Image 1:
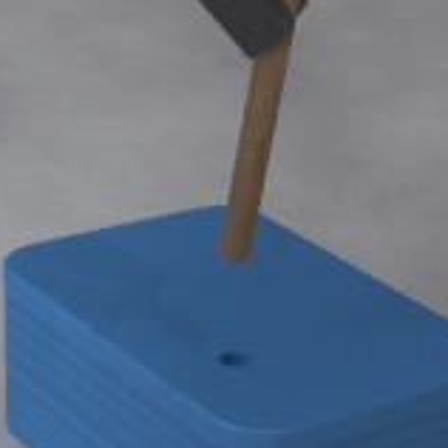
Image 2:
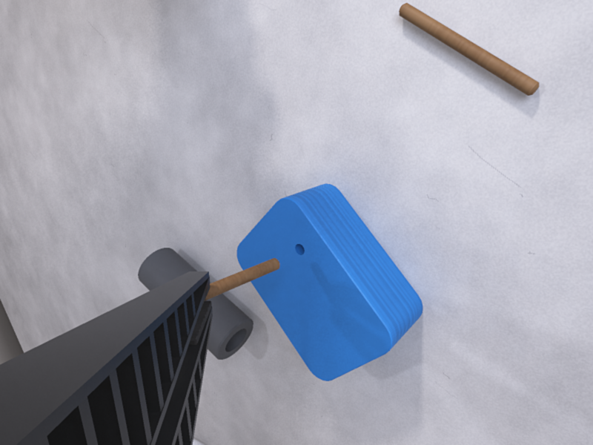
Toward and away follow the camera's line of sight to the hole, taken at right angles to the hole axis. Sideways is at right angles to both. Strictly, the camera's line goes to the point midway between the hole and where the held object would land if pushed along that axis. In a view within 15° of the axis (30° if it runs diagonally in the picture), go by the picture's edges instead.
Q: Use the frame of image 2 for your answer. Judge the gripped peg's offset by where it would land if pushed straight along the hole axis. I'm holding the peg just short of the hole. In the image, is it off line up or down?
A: down
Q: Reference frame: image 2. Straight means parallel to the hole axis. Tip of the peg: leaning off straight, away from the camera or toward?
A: Toward
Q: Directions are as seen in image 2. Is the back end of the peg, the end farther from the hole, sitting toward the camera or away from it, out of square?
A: Away from it
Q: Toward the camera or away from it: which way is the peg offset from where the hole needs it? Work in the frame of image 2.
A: Toward
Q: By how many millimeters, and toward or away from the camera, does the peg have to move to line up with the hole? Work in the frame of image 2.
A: 0.9 mm away from the camera.
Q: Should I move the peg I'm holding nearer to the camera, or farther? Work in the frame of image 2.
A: I should move it farther.
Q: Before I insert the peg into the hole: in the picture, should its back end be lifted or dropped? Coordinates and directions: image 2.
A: Dropped
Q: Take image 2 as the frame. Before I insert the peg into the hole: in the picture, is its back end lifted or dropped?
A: Lifted
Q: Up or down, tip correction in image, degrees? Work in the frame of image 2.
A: Up 3.9°
